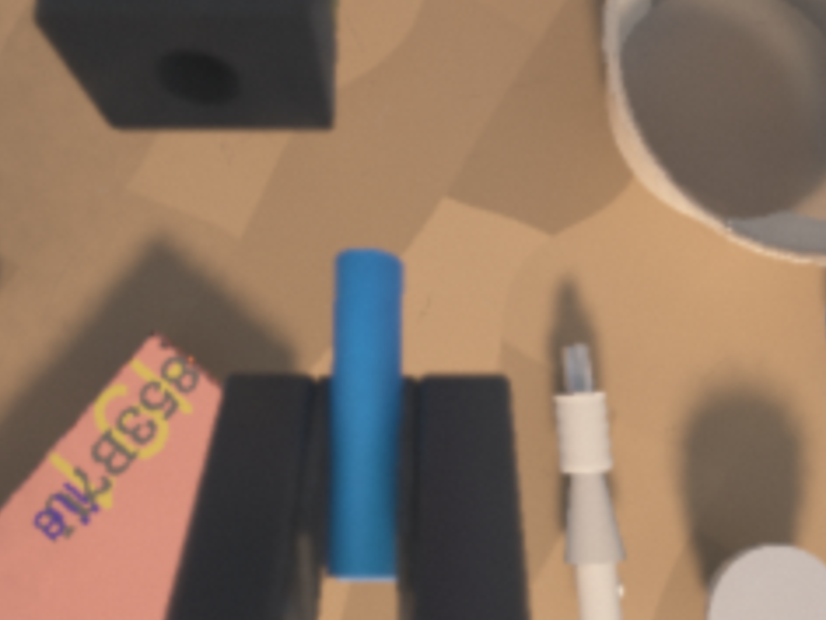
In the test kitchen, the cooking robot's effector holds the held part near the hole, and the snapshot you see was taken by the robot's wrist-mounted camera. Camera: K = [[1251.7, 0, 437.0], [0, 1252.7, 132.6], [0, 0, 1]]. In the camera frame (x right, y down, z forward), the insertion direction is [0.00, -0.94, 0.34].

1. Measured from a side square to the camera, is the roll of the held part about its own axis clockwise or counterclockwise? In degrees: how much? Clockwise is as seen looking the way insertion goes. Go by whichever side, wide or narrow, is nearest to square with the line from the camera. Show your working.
Across its tip, its midline runs from (336, 263) to (402, 261)
Square to the camera, that would run from (336, 262) to (402, 263)
So it's rolled about 9° counterclockwise
Answer: 9° counterclockwise
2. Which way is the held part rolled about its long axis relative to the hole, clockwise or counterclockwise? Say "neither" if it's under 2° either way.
Counterclockwise
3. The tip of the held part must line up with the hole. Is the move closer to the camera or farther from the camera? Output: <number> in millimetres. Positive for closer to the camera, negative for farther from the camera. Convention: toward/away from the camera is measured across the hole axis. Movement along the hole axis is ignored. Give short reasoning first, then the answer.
Tip at (369, 262), hole at (199, 79)
Gap along the axis ≈ 9.4 mm
Pushed straight in, it lands at (371, 169)
Its miss has a component of 81.9 px farther from the camera
Scale that way ≈ 3.78 px/mm
Offset = 81.9 / 3.78 = 21.7 mm
Answer: 21.7
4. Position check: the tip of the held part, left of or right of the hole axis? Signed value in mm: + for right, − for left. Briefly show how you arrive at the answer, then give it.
Tip at (369, 262), hole at (199, 79)
Gap along the axis ≈ 9.4 mm
Pushed straight in, it lands at (371, 169)
Its miss has a component of 174.0 px right
Scale that way ≈ 11.22 px/mm
Offset = 174.0 / 11.22 = 15.5 mm
Answer: 15.5
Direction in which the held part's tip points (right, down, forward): [0.00, -0.94, 0.34]
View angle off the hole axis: 68°
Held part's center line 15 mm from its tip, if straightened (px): (366, 422)
